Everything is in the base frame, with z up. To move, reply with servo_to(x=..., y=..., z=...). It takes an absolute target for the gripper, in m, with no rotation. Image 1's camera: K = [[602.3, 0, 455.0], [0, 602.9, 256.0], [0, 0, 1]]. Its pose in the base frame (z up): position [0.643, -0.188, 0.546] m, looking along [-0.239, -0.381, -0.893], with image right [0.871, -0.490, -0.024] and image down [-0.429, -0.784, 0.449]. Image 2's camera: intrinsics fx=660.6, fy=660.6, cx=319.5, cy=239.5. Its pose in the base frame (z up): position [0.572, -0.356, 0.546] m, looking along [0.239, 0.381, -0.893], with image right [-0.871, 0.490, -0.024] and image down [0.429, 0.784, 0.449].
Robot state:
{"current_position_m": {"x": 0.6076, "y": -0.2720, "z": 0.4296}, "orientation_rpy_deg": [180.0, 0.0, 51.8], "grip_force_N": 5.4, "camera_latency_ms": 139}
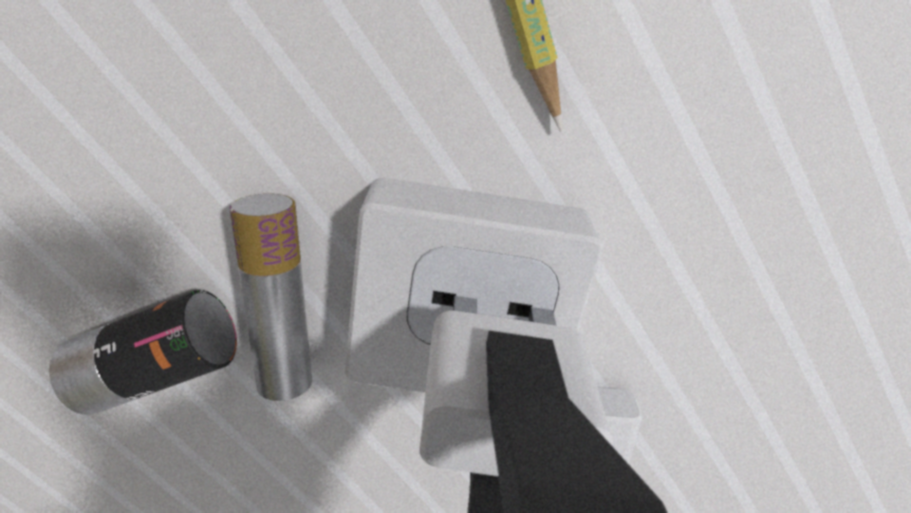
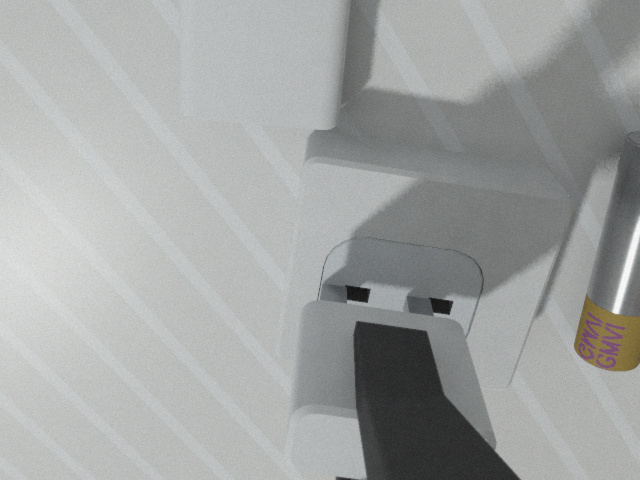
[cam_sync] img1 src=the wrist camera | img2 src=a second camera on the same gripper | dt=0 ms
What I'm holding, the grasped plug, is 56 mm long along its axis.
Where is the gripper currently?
{"x": 0.6076, "y": -0.2720, "z": 0.4296}
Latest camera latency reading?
139 ms
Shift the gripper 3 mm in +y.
servo_to(x=0.6076, y=-0.2690, z=0.4296)
